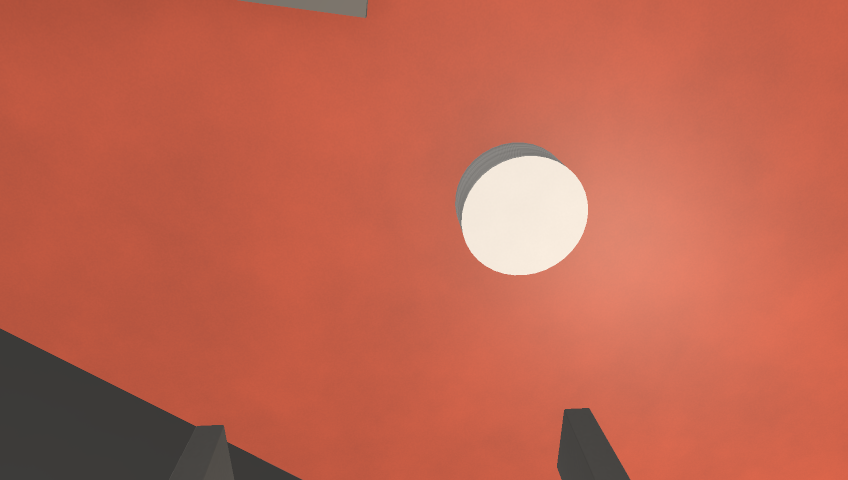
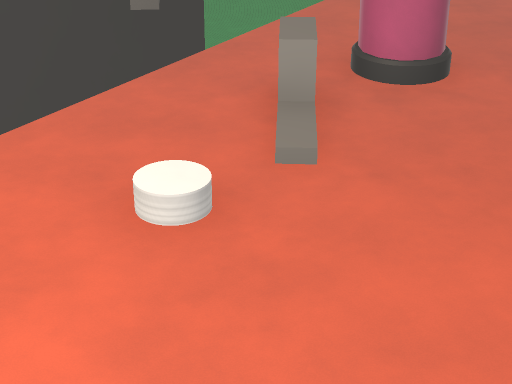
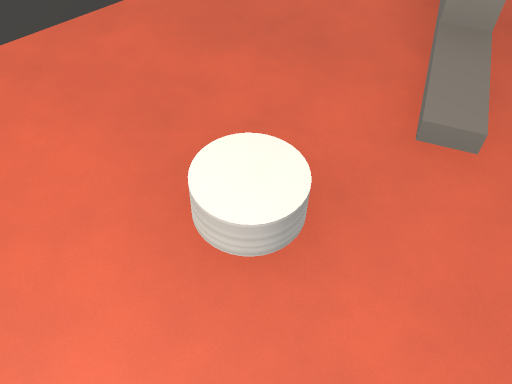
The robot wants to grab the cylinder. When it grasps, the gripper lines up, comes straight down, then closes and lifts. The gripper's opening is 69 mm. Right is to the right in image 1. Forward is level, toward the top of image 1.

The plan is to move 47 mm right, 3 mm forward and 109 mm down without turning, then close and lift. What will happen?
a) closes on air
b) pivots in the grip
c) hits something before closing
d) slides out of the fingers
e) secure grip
e
